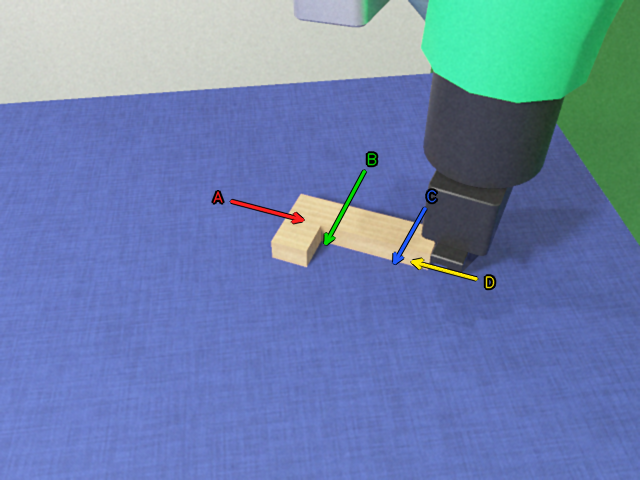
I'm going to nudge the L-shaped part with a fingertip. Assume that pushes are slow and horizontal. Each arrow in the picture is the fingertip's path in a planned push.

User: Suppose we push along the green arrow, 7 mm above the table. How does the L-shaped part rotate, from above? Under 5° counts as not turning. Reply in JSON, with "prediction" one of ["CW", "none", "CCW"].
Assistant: {"prediction": "CCW"}

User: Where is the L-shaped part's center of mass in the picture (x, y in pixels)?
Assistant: (348, 232)
